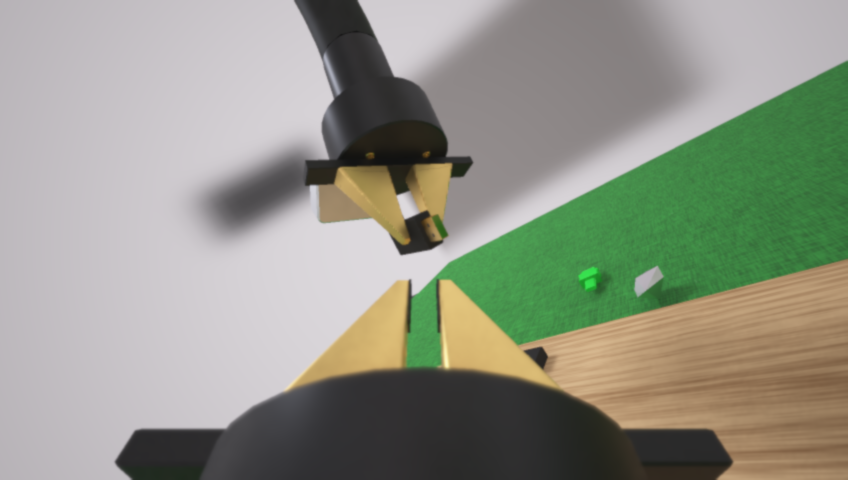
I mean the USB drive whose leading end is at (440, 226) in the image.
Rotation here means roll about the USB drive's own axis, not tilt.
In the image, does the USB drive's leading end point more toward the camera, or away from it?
Toward

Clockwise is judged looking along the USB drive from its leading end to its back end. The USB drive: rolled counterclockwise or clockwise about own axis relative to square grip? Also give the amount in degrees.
20 deg counterclockwise

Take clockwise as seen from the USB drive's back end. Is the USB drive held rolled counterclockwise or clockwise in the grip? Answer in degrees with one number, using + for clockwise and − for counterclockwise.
20

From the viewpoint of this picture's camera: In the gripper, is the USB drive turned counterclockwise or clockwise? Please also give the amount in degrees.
20 deg counterclockwise
